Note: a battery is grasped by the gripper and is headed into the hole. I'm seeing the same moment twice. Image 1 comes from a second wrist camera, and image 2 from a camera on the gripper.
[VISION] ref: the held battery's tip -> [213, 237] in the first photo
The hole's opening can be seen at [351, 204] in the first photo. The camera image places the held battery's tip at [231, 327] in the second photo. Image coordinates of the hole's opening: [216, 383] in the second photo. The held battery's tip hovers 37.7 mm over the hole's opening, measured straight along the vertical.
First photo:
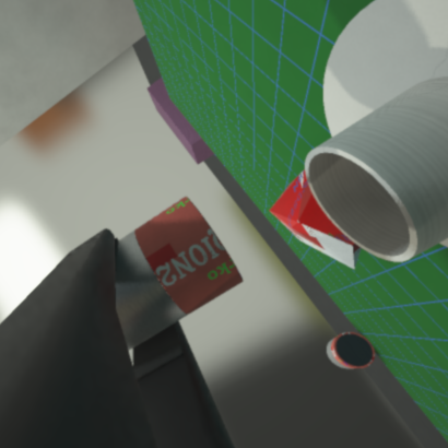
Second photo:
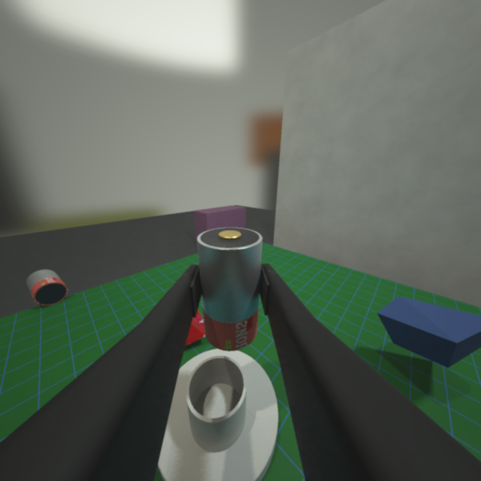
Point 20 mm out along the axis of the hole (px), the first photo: [289, 241]
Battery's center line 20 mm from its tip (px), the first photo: [162, 269]
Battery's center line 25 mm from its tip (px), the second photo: [230, 294]
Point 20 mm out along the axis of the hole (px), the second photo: [215, 361]
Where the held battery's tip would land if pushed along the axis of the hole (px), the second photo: [231, 369]
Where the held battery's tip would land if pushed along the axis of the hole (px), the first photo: [319, 171]
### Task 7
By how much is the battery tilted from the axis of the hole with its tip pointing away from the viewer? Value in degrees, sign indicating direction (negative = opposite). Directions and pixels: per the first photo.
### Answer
1
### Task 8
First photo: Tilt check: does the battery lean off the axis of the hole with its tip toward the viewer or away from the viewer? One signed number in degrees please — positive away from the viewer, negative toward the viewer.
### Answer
1
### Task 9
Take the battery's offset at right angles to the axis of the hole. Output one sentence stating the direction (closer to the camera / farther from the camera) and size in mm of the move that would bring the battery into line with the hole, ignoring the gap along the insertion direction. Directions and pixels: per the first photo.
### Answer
Move it 2.8 mm closer to the camera.
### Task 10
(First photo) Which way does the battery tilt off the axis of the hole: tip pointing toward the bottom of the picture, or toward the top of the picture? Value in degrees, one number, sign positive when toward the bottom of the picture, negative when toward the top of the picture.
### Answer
-1
